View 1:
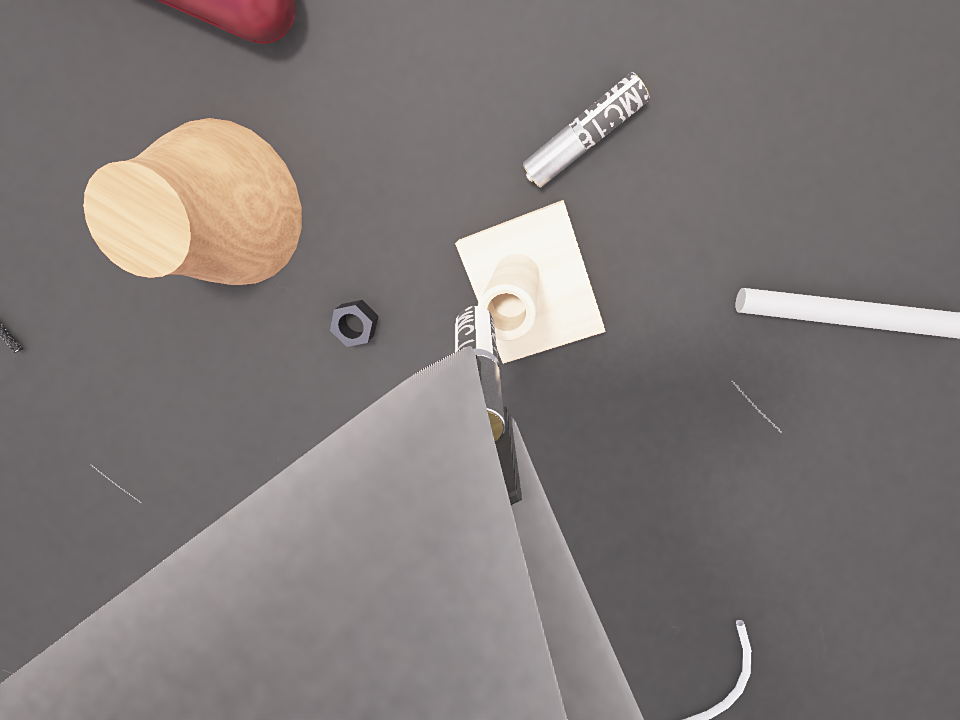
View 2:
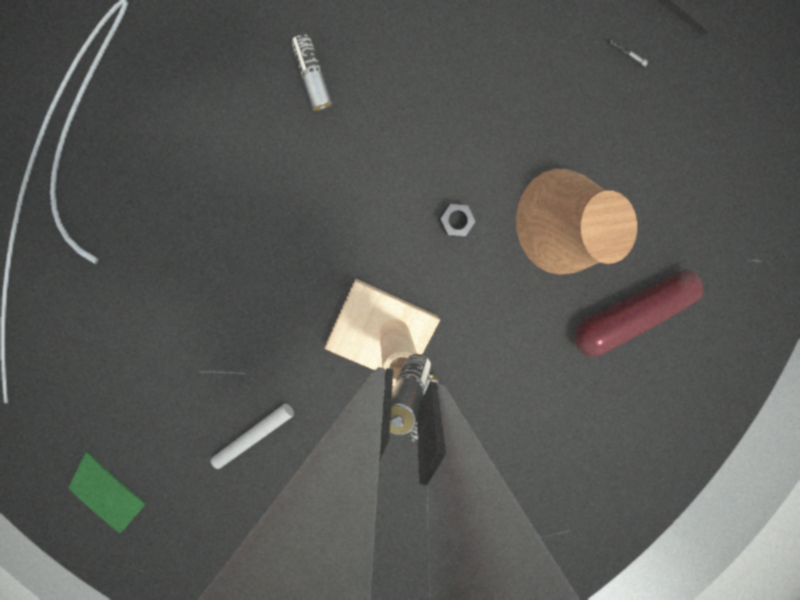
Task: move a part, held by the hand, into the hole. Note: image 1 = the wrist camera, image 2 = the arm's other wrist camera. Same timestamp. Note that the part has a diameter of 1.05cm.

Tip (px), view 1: (474, 322)
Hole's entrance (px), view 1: (506, 313)
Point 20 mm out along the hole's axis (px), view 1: (499, 336)
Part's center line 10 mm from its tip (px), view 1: (475, 341)
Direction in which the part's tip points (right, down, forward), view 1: [-0.03, -0.55, 0.83]
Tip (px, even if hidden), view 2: (417, 365)
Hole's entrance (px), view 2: (402, 370)
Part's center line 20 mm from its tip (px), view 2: (410, 386)
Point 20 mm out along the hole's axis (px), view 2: (406, 392)
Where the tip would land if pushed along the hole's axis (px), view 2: (415, 357)
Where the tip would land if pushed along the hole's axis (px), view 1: (478, 314)

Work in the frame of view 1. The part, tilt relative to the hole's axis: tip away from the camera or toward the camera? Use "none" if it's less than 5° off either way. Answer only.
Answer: Toward

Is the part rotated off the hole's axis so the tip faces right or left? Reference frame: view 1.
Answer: Left

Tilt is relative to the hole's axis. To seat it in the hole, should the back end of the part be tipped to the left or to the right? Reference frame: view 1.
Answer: left

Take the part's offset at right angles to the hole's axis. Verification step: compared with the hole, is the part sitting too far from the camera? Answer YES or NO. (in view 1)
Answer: YES

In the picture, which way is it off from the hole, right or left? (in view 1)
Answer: left

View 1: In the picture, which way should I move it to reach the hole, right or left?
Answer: right
